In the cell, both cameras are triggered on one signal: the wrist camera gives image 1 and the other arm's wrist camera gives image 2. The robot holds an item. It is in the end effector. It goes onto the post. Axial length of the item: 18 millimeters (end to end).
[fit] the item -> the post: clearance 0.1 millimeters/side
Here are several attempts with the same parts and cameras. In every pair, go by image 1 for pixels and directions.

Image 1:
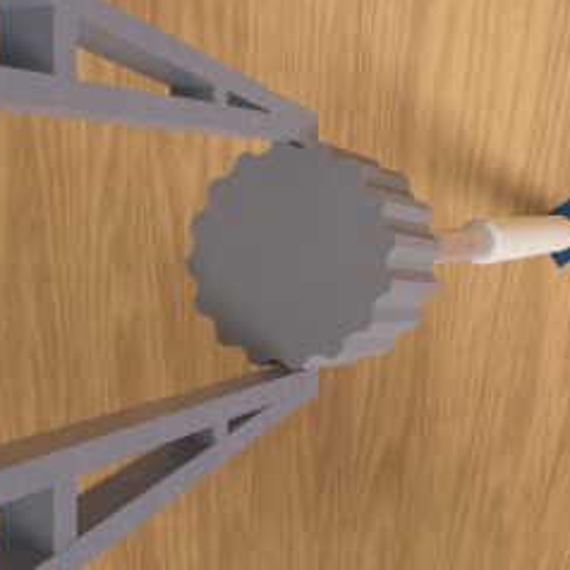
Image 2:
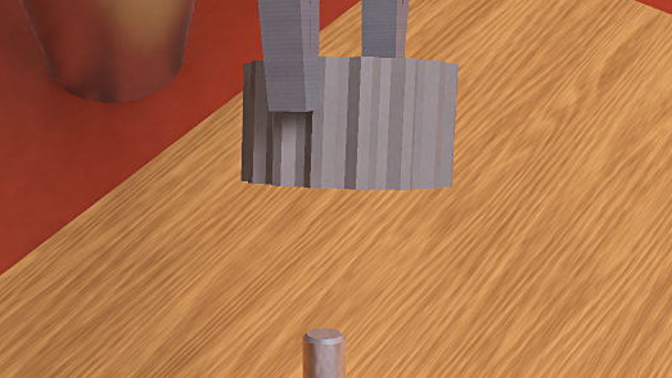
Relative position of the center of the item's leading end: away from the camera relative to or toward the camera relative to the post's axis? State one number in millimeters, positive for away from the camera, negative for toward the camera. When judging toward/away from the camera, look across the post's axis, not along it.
-3.5
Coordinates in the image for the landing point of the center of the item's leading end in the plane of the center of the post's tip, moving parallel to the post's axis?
(404, 251)
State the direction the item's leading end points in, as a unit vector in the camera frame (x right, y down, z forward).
[0.26, 0.09, 0.96]

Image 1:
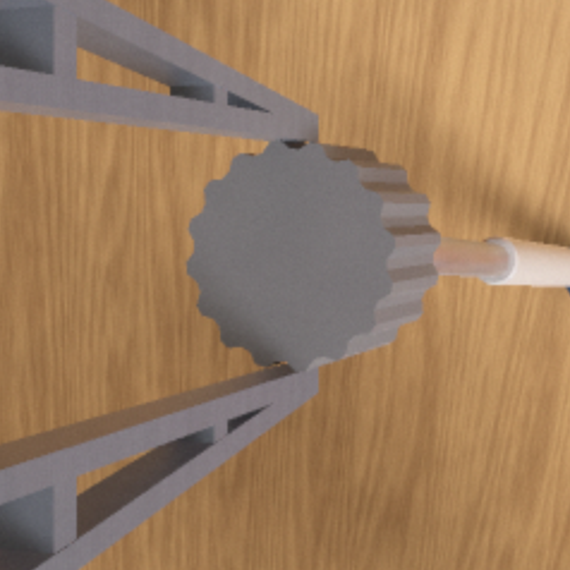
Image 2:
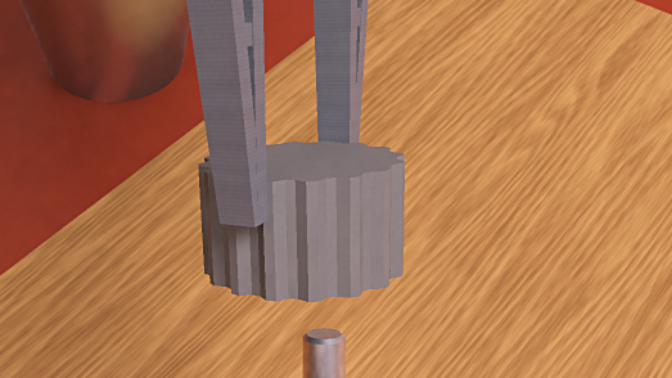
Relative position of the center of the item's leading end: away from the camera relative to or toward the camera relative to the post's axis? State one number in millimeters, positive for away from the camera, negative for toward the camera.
+3.7
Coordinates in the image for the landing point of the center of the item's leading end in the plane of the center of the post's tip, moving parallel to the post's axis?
(372, 252)
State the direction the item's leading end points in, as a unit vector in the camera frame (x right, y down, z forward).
[0.26, 0.00, 0.96]
